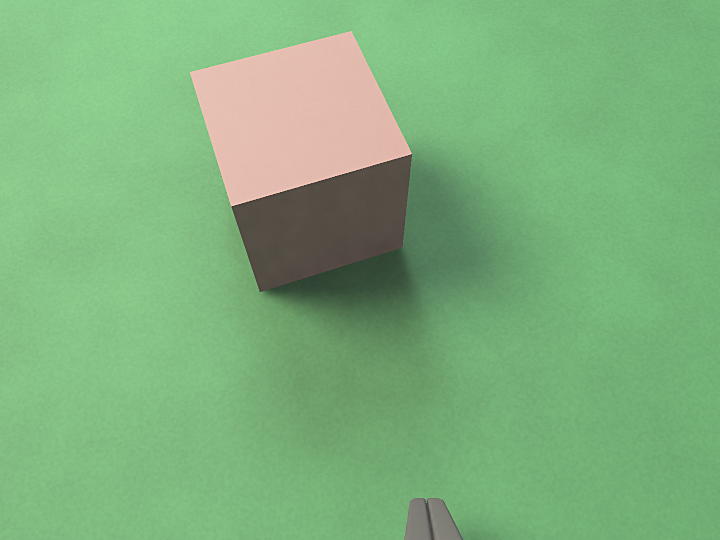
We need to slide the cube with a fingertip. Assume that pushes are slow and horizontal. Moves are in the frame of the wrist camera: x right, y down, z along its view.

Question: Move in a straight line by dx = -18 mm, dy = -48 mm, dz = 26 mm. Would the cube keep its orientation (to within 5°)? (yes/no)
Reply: yes
